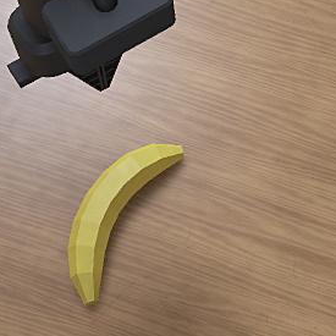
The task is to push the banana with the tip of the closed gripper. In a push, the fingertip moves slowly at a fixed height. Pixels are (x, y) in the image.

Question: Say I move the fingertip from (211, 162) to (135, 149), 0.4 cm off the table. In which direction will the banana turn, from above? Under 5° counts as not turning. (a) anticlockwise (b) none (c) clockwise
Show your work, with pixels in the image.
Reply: In the image, it goes mostly left.
The center of mass is at (110, 208).
The push's line passes above the center of mass.
Pushing left, above the center of mass, turns it counterclockwise.
Answer: a
